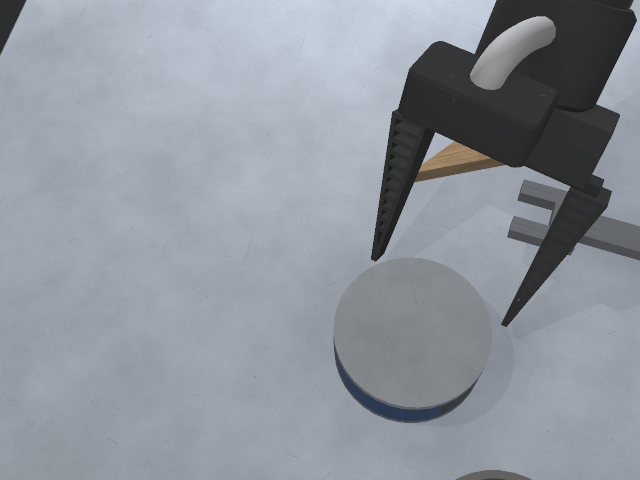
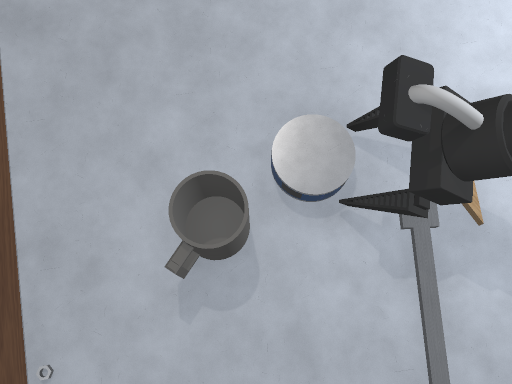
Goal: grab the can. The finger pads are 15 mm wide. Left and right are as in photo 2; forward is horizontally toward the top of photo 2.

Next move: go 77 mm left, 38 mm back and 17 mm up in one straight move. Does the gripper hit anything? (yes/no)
yes
